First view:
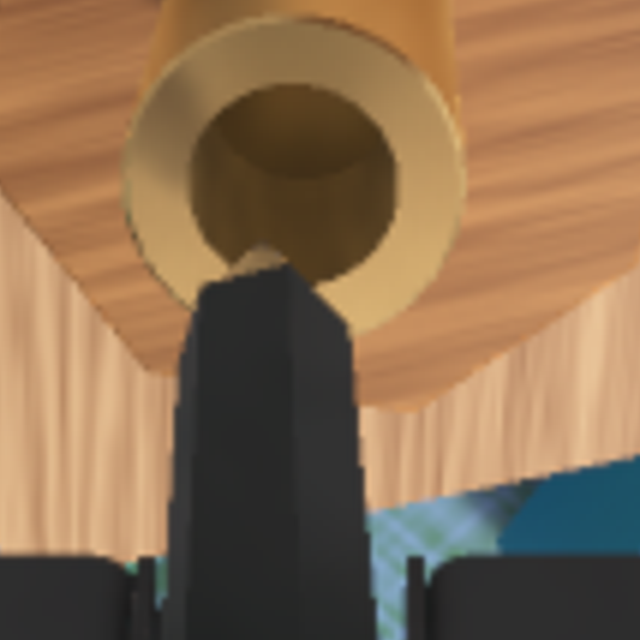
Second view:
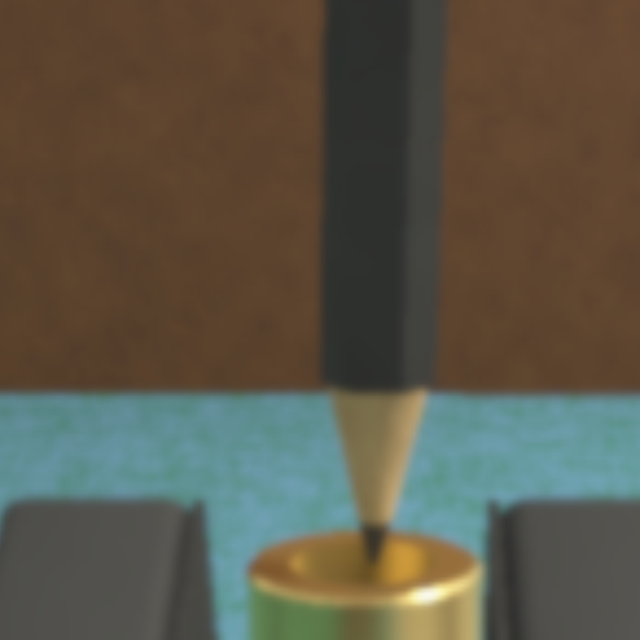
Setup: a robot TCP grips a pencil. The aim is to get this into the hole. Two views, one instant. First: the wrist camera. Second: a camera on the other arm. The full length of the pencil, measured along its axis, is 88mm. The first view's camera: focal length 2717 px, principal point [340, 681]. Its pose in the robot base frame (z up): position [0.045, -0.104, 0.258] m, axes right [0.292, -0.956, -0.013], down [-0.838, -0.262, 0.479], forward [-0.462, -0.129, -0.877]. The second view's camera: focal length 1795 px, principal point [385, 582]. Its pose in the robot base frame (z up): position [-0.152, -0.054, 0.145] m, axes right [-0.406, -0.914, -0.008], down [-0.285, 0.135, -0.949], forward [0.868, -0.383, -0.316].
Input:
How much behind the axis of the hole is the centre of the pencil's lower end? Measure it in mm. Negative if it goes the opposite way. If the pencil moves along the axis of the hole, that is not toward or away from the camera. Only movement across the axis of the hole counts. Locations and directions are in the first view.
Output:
3.9
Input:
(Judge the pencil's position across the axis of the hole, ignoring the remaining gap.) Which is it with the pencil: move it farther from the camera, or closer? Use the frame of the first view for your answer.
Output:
Move it closer to the camera, 3.9 mm.
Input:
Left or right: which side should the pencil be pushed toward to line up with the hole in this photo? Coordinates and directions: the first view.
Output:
right
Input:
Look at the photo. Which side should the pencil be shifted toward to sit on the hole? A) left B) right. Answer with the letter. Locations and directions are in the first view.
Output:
B
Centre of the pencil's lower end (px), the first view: [262, 250]
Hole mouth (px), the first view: [293, 187]
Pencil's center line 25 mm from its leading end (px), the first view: [264, 406]
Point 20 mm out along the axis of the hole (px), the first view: [283, 302]
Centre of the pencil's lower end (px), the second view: [373, 562]
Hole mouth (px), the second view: [363, 562]
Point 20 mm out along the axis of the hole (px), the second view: [361, 345]
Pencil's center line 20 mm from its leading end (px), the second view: [378, 338]
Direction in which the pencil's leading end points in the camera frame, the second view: [-0.02, 0.96, 0.29]
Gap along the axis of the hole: 1.2 mm
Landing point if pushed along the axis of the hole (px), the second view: [373, 575]
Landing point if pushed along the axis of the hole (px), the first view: [262, 243]
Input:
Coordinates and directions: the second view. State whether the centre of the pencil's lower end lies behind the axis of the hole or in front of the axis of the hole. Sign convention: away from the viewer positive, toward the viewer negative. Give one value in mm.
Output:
-4.0
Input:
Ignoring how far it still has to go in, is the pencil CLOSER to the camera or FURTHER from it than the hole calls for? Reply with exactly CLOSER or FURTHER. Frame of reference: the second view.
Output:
CLOSER
